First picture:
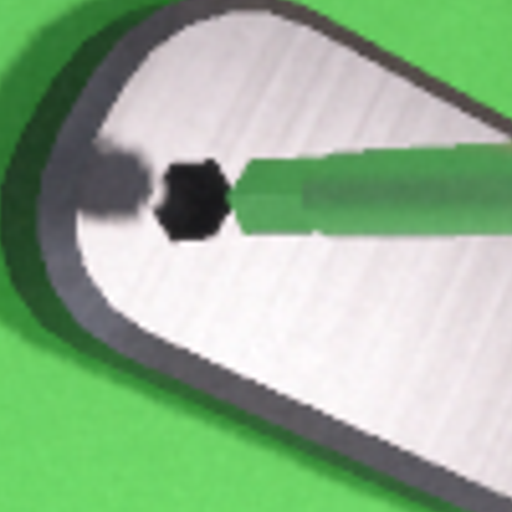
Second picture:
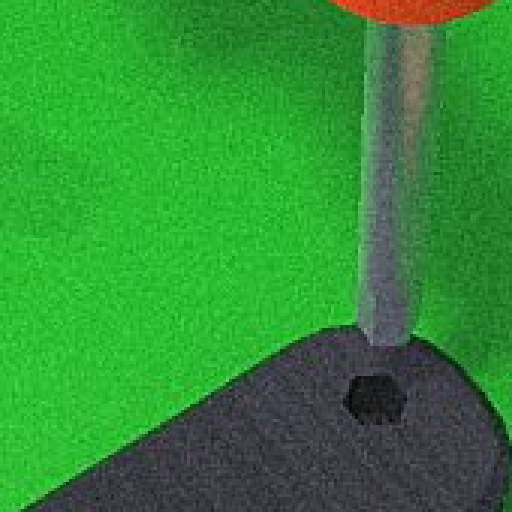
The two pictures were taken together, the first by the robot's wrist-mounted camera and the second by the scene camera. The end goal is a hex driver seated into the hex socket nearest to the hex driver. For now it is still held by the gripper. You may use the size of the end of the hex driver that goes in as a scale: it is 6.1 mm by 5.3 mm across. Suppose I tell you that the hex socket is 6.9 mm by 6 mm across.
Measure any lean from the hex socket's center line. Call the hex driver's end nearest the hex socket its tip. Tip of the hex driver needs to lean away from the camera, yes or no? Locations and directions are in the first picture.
Yes
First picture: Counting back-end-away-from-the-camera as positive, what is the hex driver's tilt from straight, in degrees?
8 degrees
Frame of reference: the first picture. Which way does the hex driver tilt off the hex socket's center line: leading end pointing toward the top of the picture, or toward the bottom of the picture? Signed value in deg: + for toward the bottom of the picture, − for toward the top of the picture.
-1
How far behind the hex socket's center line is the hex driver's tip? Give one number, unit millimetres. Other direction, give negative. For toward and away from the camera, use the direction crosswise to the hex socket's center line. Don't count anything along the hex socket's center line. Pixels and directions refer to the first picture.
-0.3
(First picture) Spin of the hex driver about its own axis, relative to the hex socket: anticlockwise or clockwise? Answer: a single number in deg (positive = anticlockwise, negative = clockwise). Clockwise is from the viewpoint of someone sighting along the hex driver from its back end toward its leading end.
-6
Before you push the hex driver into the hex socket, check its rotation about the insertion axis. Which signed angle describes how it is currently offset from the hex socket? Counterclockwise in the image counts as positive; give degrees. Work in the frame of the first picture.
-6°
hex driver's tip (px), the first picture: [262, 197]
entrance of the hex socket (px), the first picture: [193, 200]
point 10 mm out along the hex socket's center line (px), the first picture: [247, 197]
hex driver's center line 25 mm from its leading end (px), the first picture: [466, 190]
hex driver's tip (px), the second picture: [387, 323]
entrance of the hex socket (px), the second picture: [375, 400]
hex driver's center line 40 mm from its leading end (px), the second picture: [403, 79]
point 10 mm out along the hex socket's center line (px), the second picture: [384, 344]
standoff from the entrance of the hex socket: 13.3 mm
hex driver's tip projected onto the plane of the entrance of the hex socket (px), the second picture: [375, 397]
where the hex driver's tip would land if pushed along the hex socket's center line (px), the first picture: [189, 201]
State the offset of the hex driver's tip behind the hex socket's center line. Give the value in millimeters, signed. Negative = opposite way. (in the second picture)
+0.3
